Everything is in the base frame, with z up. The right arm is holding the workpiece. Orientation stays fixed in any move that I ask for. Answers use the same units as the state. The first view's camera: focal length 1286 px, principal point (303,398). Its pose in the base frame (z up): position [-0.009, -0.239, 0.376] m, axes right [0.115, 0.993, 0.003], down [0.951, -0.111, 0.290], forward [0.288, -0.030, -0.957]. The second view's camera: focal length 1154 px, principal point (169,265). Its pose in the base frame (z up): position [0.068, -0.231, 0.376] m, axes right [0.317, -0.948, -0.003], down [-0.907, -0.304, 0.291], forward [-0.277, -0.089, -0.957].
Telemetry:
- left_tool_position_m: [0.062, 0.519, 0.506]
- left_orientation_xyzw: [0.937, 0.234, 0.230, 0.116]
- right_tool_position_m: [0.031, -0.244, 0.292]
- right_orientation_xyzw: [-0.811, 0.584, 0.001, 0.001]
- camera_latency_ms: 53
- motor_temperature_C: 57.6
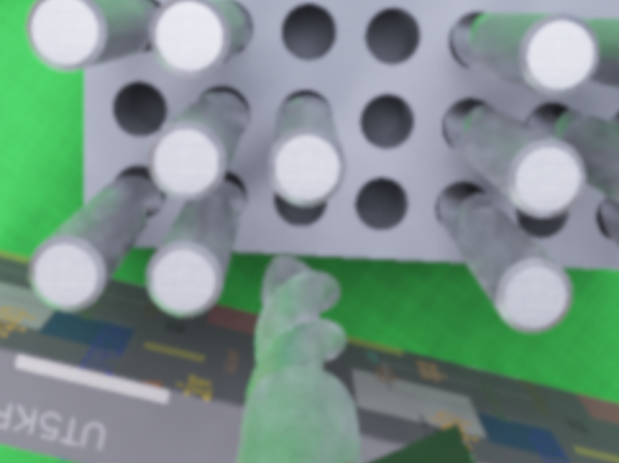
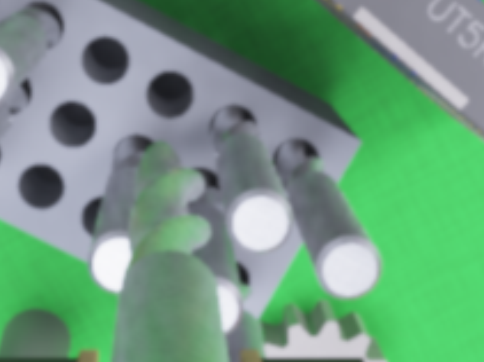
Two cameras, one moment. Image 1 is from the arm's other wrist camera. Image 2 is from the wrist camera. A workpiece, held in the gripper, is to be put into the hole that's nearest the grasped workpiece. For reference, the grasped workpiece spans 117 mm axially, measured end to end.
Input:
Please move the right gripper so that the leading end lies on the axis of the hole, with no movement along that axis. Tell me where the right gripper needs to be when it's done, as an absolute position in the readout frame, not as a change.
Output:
[0.031, -0.244, 0.292]
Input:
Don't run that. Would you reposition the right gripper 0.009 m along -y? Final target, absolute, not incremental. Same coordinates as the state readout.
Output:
[0.031, -0.253, 0.292]
